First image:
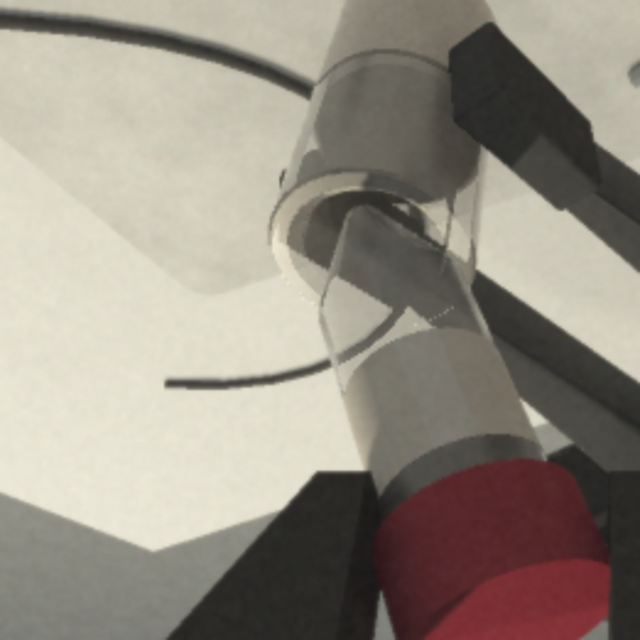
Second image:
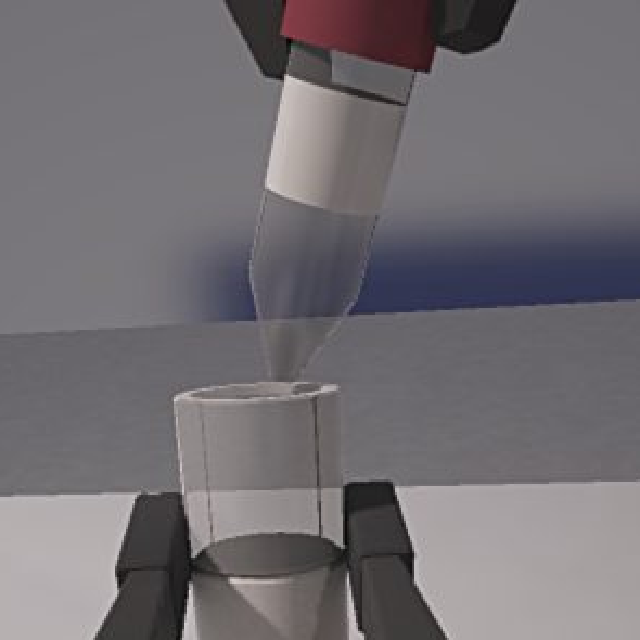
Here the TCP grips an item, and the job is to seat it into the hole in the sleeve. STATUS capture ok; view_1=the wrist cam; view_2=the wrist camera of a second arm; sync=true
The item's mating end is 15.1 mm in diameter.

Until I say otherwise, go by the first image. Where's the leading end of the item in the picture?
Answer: (362,219)

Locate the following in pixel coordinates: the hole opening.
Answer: (373,256)

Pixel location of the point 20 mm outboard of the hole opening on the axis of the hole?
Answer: (344,387)

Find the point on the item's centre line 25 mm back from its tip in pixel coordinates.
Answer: (426,388)

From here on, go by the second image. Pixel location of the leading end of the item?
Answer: (282,378)

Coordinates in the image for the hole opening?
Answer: (257,390)

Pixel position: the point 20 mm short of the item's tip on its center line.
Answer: (314,235)

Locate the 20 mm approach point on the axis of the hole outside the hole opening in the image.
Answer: (247,236)

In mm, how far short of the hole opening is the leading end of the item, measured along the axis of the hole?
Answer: 1.1 mm

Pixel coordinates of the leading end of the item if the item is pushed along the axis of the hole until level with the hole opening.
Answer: (282,386)

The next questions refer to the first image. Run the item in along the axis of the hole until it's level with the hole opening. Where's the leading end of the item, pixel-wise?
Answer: (364,212)

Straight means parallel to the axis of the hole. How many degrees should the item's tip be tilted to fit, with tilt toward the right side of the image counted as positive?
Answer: 22°

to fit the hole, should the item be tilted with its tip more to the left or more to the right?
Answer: right

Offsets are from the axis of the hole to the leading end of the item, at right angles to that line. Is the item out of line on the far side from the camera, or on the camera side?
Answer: On the camera side, 5.8 mm.

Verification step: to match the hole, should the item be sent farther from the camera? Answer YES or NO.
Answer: YES

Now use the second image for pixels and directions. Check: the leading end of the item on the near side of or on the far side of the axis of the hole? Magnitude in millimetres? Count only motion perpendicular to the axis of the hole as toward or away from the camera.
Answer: 4.9 mm to the far side
